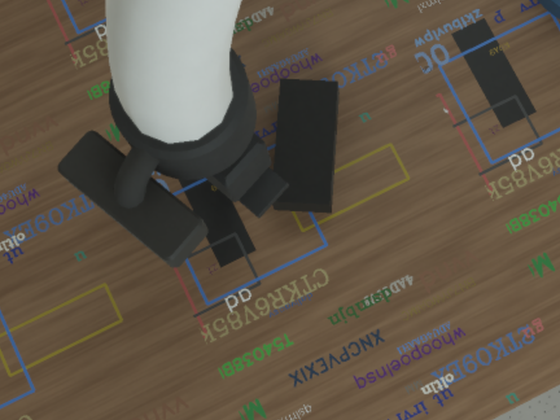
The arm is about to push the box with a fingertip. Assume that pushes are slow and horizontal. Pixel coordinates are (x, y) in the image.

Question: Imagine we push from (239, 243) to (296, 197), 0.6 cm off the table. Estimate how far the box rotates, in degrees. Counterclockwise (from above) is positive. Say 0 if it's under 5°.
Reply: 10
